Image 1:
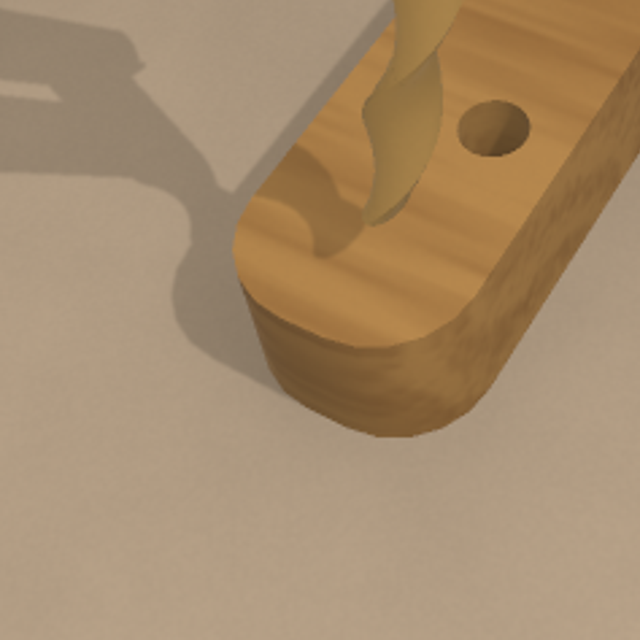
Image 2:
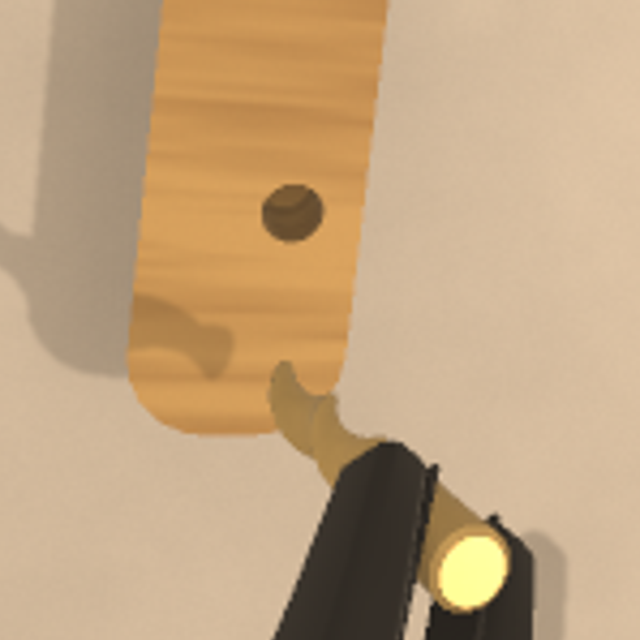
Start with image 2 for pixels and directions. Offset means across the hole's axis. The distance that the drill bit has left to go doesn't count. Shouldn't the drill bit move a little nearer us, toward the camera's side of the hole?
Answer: Yes

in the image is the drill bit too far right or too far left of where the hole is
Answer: too far left

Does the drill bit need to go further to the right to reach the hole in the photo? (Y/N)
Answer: Y

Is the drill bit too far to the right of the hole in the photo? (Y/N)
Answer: N

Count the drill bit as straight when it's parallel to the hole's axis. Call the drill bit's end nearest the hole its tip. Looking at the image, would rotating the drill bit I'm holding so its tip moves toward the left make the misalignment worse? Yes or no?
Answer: Yes

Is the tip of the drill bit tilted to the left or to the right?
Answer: The tip is tilted to the left.

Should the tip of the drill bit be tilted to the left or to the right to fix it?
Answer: The tip should be tilted to the right.

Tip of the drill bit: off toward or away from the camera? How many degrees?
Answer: Away, 6.9°

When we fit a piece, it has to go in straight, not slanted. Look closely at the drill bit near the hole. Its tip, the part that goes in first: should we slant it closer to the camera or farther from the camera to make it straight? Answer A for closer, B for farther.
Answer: A

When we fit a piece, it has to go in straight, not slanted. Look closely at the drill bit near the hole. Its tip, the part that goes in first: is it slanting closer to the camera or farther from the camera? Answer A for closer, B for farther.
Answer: B
